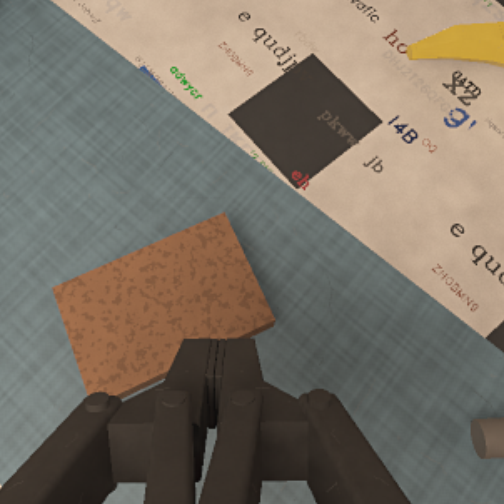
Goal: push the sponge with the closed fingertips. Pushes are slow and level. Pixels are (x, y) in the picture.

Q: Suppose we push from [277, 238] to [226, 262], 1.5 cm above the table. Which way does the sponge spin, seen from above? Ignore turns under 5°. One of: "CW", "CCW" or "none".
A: none
